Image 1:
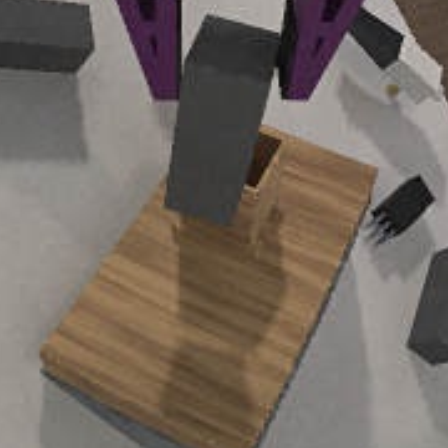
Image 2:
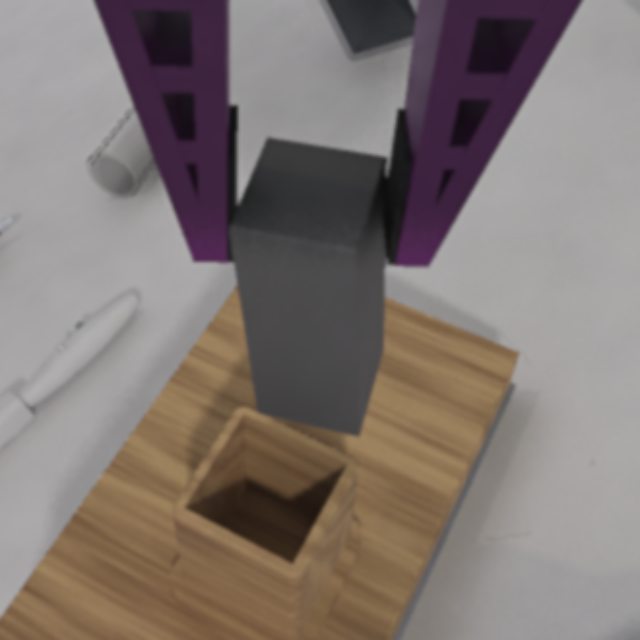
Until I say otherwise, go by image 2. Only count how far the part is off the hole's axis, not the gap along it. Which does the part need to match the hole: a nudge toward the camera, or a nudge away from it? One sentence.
It needs a nudge toward the camera.
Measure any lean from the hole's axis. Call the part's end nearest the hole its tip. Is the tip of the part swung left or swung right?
It's swung right.
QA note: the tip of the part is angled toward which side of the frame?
Right
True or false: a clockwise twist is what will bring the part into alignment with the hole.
True
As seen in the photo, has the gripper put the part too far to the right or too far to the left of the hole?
It has put it too far to the right.
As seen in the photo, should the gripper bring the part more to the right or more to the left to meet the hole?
It should bring it more to the left.
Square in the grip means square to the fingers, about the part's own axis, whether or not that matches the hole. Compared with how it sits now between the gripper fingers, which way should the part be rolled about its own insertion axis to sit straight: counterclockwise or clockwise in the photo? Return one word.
counterclockwise
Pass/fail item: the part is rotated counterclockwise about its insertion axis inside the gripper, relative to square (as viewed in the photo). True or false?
False
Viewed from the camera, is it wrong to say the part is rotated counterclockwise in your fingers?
Yes
